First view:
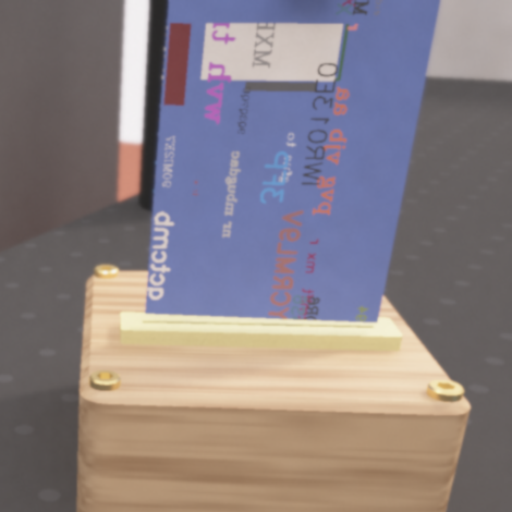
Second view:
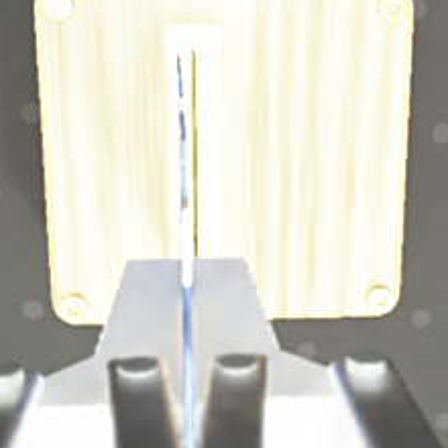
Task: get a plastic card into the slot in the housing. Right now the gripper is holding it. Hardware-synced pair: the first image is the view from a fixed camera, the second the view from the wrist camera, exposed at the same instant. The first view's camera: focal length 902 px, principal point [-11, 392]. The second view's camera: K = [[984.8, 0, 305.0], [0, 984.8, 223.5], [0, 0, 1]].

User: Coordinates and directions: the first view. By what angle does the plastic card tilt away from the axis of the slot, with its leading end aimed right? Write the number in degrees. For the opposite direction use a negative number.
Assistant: -1
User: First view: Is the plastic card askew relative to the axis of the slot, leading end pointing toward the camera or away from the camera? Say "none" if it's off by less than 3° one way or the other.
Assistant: none
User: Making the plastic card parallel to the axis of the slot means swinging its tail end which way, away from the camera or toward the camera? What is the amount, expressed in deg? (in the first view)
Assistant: 1° toward
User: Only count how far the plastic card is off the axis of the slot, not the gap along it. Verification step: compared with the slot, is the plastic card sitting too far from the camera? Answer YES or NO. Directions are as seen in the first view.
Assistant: NO
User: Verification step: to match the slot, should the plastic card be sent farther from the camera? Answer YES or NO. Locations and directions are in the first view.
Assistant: YES
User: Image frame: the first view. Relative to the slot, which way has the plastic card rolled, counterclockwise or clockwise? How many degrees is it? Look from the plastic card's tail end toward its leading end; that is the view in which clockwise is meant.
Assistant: 0°
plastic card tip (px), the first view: [259, 318]
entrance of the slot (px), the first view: [256, 323]
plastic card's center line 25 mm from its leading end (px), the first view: [273, 214]
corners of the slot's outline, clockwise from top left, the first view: [146, 320], [367, 325], [369, 327], [146, 322]
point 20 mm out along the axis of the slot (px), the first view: [265, 244]
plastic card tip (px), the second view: [180, 170]
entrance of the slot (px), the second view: [194, 167]
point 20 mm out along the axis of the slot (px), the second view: [195, 190]
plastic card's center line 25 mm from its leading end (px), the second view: [182, 202]
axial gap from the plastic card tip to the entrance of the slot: 2.7 mm
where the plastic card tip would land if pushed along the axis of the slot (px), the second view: [180, 168]
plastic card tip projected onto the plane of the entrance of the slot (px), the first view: [258, 328]
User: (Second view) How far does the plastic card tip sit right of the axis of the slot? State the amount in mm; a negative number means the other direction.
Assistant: -3.2
